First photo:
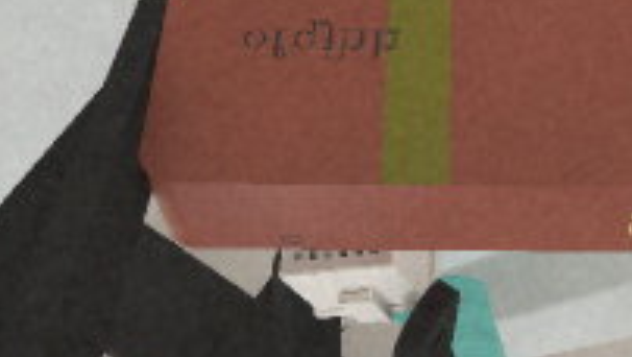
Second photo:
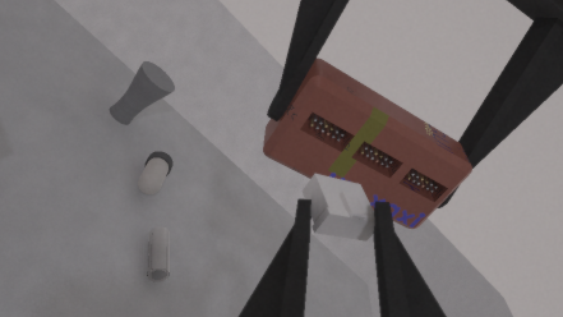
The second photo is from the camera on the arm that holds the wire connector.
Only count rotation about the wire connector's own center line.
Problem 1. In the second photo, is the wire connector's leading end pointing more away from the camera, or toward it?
away

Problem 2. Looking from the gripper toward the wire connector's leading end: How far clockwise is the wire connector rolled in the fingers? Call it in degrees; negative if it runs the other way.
31.9
